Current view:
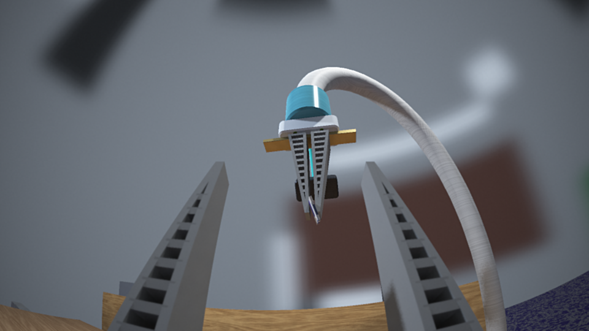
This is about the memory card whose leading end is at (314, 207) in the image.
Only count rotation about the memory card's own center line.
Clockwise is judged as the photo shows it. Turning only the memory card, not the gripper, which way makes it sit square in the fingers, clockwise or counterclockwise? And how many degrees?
clockwise, 17.2°
